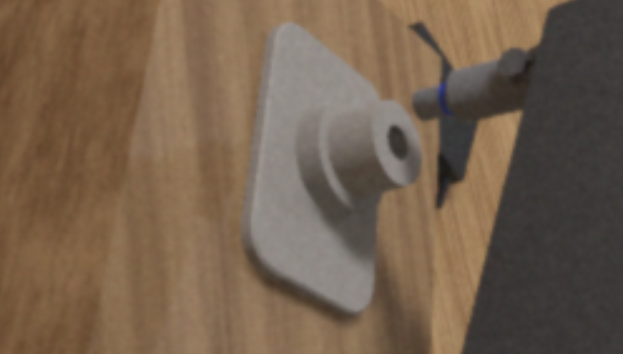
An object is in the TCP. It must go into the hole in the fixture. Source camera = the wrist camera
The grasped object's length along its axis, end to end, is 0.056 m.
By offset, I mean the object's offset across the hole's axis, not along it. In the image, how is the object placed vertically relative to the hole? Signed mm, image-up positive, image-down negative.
+4 mm
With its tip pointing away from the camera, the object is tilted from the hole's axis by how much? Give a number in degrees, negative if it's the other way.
-0.4
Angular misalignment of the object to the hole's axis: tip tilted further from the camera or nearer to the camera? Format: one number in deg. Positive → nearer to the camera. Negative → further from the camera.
+0.4
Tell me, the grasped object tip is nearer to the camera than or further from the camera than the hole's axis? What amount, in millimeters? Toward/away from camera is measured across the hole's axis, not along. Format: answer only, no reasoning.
0 mm
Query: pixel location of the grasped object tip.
(420, 106)
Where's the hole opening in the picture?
(397, 142)
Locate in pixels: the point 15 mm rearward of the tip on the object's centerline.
(514, 83)
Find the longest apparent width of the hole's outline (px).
37 px
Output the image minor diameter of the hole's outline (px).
18 px
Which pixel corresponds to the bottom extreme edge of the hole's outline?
(402, 160)
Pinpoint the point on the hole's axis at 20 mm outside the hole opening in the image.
(520, 106)
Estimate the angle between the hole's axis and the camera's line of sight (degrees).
60.2 degrees
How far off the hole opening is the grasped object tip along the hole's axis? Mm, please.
5 mm
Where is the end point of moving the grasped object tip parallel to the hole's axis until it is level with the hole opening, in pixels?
(391, 115)
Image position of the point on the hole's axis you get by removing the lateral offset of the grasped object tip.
(426, 134)
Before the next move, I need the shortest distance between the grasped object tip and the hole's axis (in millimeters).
4 mm
